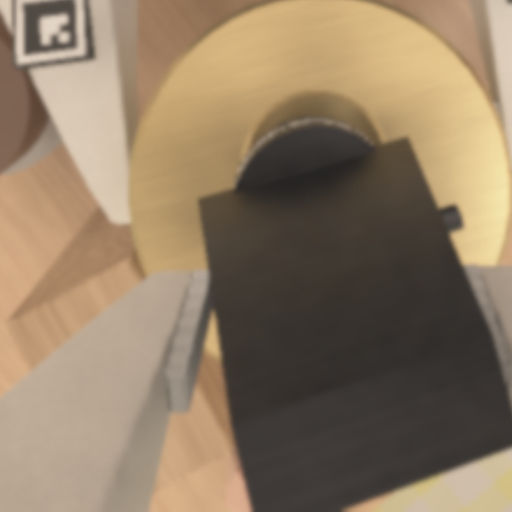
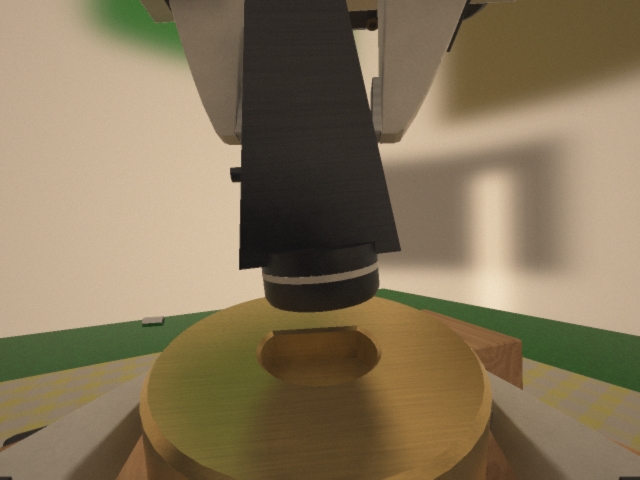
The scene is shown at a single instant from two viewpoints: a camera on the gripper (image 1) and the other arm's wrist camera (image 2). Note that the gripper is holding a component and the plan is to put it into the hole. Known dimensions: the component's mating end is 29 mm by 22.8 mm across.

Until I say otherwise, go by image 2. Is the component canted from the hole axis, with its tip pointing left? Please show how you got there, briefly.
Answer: Tip at (322, 292)
50 mm back along its center line: (302, 90)
If it were straight, that would be at (320, 84)
The difference has a component of 17.8 px left
At about 4.24 px/mm, that's 17.8 / 4.24 = 4.2 mm
Its back end leans asin(4.2 / 50) = 5° that way, so its tip points right
So: No

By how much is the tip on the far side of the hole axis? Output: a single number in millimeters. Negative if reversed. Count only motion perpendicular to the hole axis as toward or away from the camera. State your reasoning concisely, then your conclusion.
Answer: Tip at (322, 292), hole at (319, 345)
Gap along the axis ≈ 13.3 mm
Pushed straight in, it lands at (323, 340)
Its miss has a component of 4.0 px away from the camera
Scale that way ≈ 1.98 px/mm
Offset = 4.0 / 1.98 = 2.0 mm
So: 2.0

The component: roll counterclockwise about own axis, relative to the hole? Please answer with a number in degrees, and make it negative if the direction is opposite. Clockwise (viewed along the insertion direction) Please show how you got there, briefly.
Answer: Across its tip, its midline runs from (268, 299) to (373, 285)
Matched to the hole, that would run from (268, 299) to (374, 286)
So it's rolled about 1° counterclockwise
So: 1

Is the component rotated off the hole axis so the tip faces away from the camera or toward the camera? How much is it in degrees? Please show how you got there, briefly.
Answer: If it were straight, the component would be seen about 71° from end-on
It's seen about 74° from end-on
Its back end leans 74 - 71 = 3° away from the camera, so its tip points toward the camera
So: Toward, 3°
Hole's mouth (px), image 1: (316, 168)
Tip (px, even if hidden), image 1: (311, 194)
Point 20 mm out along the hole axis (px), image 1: (315, 190)
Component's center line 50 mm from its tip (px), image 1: (347, 321)
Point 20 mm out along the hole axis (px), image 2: (318, 269)
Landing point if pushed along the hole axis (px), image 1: (312, 179)
